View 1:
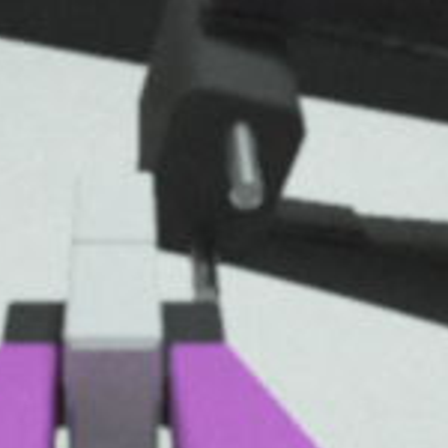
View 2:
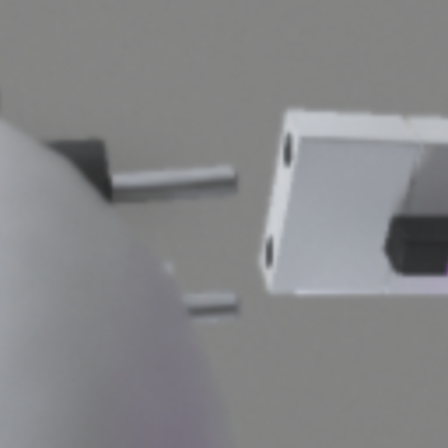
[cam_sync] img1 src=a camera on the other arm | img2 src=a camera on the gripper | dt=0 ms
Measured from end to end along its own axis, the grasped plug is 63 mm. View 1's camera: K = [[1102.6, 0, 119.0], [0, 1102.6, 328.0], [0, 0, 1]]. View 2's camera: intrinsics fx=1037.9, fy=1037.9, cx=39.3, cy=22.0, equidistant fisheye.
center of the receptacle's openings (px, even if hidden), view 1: (114, 269)
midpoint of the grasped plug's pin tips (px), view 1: (226, 249)
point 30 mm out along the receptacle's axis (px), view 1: (115, 180)
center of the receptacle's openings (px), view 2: (278, 202)
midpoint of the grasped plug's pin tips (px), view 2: (237, 243)
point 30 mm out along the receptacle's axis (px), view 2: (94, 193)
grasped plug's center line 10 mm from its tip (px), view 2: (169, 248)
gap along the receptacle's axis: 9.6 mm
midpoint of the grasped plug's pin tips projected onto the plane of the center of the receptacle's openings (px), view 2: (300, 246)
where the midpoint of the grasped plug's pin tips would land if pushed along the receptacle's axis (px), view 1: (231, 281)
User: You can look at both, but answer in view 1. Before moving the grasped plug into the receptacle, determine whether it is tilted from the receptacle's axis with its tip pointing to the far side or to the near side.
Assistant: far side
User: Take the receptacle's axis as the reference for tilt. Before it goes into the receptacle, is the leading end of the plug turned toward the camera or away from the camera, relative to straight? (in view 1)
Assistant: away
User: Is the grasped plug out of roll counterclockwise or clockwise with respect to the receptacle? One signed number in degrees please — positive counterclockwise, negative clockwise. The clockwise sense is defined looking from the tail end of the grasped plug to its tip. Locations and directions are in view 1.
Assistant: +15
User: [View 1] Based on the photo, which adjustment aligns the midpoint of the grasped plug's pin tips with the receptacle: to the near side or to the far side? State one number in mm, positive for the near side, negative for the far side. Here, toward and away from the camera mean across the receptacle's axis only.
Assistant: +3.6
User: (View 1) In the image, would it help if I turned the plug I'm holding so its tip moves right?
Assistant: Yes
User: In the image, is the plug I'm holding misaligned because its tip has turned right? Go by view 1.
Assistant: No
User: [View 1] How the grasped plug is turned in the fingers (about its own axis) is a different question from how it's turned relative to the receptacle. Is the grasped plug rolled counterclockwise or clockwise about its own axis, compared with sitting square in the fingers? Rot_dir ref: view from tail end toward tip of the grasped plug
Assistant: counterclockwise
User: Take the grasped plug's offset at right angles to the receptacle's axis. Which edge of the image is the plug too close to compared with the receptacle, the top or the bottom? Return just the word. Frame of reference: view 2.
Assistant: bottom
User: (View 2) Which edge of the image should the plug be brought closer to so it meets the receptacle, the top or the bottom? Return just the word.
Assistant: top
